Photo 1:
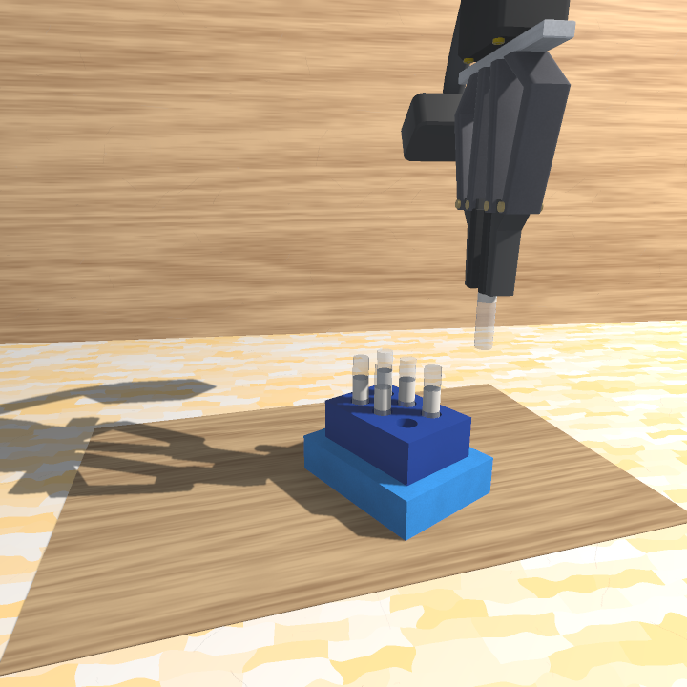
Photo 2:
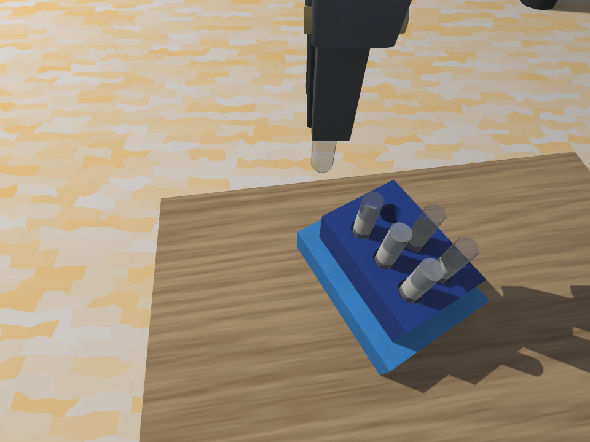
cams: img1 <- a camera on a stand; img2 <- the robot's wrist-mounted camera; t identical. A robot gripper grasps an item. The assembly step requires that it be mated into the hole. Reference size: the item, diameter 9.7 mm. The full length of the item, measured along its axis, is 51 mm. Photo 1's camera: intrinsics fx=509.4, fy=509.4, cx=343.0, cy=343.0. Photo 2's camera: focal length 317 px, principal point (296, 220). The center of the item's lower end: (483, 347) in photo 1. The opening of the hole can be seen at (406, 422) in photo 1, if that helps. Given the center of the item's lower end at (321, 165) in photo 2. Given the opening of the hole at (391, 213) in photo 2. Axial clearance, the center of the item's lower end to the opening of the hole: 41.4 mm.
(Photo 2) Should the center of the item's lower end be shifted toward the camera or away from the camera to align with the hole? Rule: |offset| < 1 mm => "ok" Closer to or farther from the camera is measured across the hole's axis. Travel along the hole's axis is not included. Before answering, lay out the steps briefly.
Photo 2: tip at (321, 165), hole at (391, 213)
Photo 1: tip at (483, 347), hole at (406, 422)
Let g be the gap along the axis, d the offset away from photo 2's camera, and s the offset to the right in photo 2
s ≈ -38.7 mm
In photo 2 it looks 6.9 mm out along the axis: 0.58 g + 0.8 d + 0.15 s = 6.9
In photo 1 it looks 42.5 mm out along the axis: 0.9 g - 0.43 d + 0.02 s = 42.5
Solving: g = 41.3 mm, d = -14.1 mm
Answer: Away
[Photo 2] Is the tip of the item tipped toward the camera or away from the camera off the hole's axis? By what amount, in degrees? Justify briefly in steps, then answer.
If it were straight, the item would be seen about 40° from end-on
It's seen about 41° from end-on
Its top leans 41 - 40 = 1° away from the camera, so its tip points toward the camera
Answer: Toward, 1°
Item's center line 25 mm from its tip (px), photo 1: (486, 302)
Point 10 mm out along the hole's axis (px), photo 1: (407, 406)
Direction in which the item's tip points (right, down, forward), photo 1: [0.00, 0.96, 0.30]
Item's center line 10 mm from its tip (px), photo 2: (323, 148)
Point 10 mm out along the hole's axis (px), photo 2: (396, 203)
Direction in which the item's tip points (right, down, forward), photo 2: [0.00, 0.51, 0.86]
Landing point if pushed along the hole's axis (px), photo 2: (316, 214)
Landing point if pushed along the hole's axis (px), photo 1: (477, 418)
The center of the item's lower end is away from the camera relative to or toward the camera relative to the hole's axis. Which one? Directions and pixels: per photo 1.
Away
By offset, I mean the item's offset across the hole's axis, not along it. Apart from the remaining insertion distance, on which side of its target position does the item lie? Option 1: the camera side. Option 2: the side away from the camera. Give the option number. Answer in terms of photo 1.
2
